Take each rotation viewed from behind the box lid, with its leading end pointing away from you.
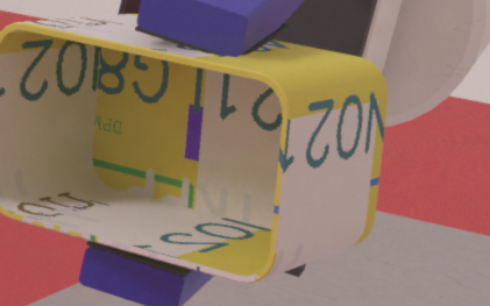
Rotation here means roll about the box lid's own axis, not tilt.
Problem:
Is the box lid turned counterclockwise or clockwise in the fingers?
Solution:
clockwise
